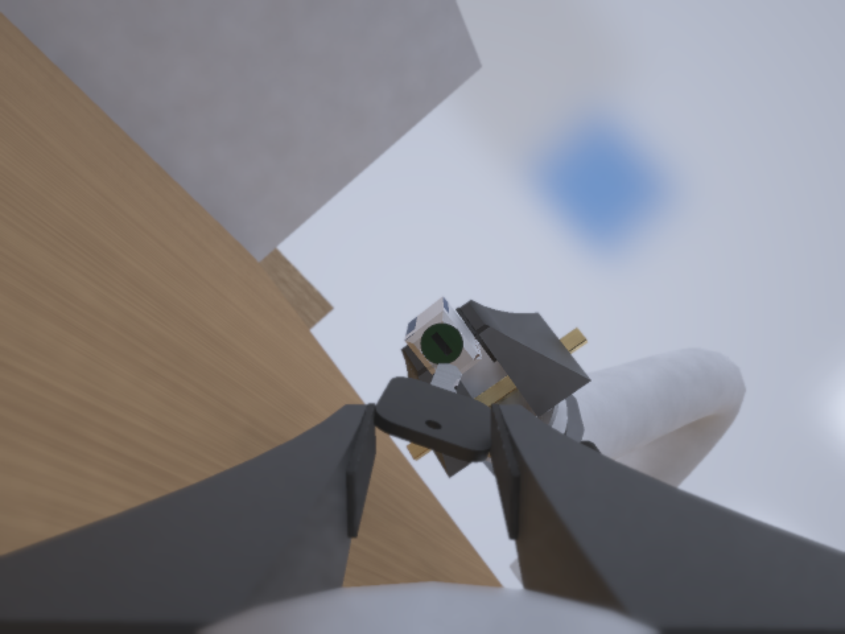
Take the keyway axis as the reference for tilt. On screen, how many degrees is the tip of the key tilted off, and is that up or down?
3°, up

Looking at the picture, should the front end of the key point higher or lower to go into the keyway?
lower

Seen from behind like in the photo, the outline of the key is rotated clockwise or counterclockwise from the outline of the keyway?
counterclockwise

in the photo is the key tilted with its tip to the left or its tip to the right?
right

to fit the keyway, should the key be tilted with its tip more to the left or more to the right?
left

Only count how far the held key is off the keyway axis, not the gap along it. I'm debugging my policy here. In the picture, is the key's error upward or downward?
Downward

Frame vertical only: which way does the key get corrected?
Toward the top

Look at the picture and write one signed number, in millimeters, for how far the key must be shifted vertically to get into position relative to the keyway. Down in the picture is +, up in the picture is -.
-2.9 mm

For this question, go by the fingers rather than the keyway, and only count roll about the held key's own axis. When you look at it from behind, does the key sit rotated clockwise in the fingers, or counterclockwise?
clockwise

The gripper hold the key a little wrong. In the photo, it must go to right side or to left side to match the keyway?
Left side
